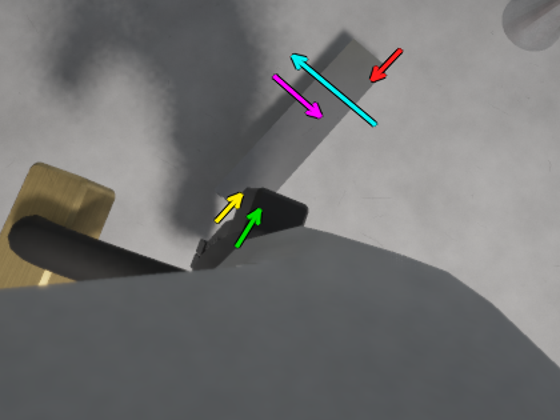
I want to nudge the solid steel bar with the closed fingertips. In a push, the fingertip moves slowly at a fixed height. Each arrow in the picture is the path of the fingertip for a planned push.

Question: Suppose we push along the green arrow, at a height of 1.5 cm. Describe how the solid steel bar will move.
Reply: It slides along with almost no turn.
